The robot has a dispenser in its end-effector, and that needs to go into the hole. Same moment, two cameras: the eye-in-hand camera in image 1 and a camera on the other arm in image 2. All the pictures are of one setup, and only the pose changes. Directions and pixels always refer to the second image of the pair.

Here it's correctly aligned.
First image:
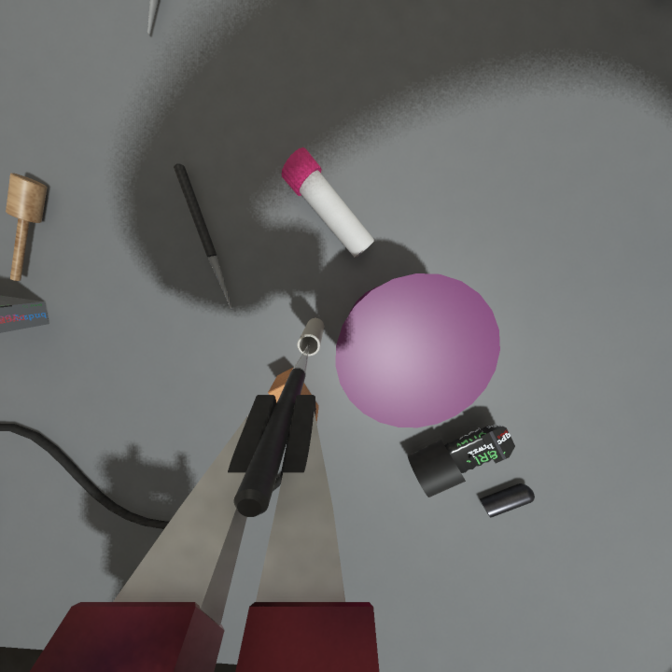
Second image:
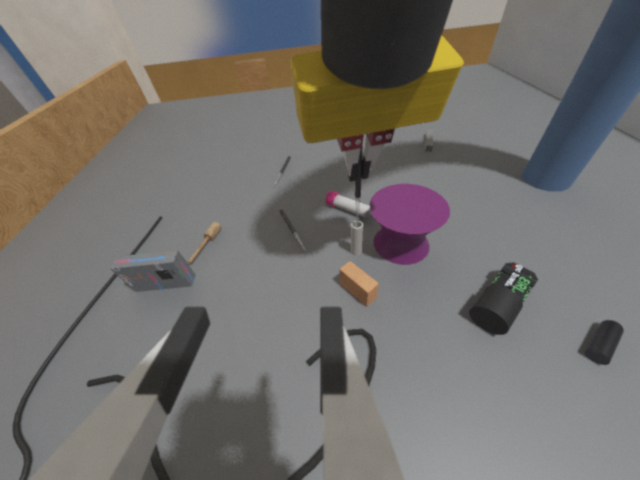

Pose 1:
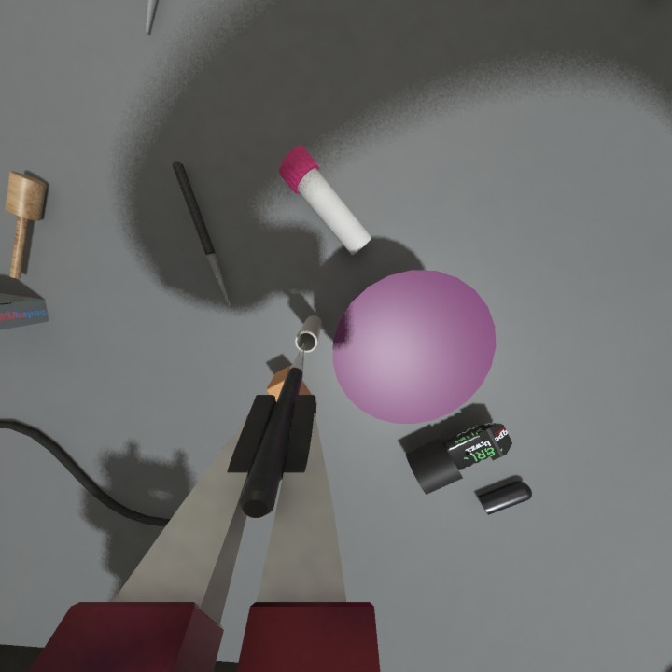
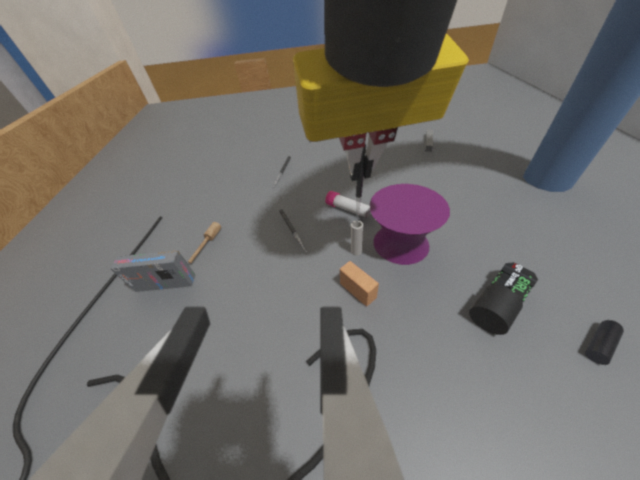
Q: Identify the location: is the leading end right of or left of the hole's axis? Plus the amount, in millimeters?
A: 0.6 mm left
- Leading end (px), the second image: x=356, y=223
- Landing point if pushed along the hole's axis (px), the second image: x=356, y=225
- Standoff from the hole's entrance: 2.0 mm
